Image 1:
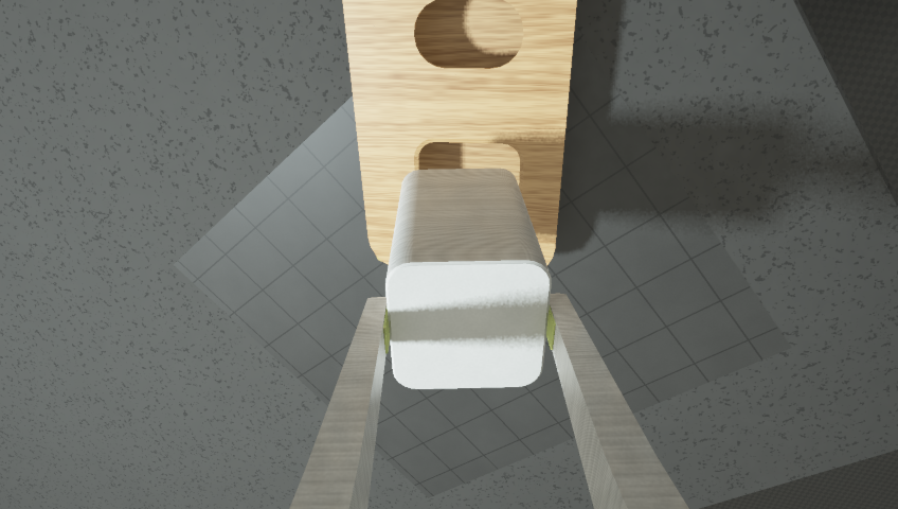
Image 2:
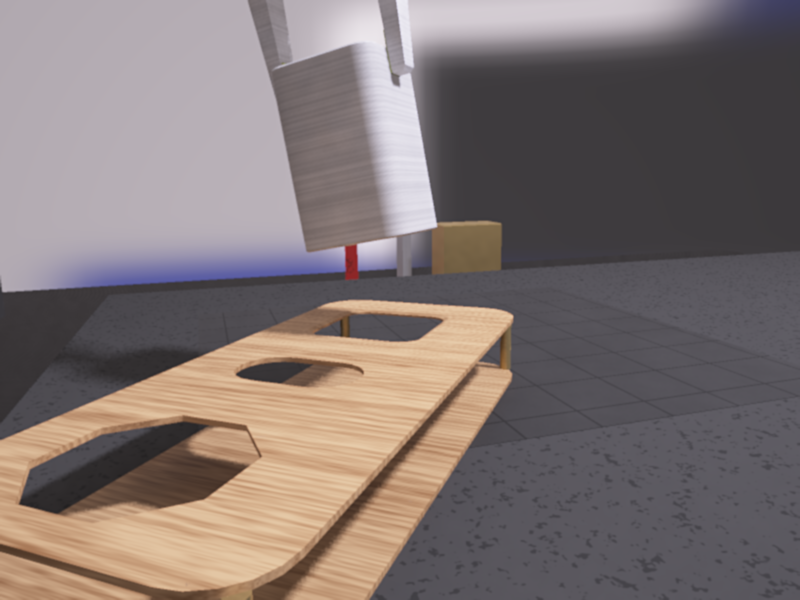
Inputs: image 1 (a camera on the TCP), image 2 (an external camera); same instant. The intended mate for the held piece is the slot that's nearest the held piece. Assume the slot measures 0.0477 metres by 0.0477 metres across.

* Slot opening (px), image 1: (468, 192)
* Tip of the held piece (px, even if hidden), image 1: (459, 221)
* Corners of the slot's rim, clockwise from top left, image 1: (417, 142), (520, 144), (516, 239), (421, 234)
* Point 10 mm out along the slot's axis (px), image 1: (465, 200)
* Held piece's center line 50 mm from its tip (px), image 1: (464, 287)
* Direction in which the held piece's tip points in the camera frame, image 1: [-0.02, -0.49, 0.87]
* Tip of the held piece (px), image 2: (373, 240)
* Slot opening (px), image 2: (380, 323)
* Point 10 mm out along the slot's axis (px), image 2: (379, 301)
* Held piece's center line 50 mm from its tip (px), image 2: (351, 121)
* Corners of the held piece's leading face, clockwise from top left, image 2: (301, 253), (351, 243), (439, 227), (402, 236)
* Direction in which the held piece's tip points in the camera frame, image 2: [0.18, 0.98, 0.12]
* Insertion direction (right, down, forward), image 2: [0.01, 0.98, 0.20]
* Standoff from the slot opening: 37 mm
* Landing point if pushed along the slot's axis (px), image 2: (375, 324)
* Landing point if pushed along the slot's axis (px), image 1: (471, 188)
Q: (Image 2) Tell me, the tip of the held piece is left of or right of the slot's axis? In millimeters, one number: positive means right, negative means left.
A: -2
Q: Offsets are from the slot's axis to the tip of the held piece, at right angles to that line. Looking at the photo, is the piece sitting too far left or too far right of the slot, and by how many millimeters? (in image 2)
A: Too far left, 2 mm
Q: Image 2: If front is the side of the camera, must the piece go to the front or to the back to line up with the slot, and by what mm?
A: To the back, 1 mm.
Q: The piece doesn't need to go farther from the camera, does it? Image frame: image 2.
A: Yes, it does.
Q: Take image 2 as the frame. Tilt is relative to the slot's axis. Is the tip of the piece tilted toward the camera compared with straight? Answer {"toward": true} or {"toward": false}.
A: {"toward": true}
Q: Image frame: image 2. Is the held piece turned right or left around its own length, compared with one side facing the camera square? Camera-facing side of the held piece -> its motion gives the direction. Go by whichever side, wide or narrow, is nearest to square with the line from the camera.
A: Left
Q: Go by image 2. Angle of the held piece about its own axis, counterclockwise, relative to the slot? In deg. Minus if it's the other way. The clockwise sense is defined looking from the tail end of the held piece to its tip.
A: -1
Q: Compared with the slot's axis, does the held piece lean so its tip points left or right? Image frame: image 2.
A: Right
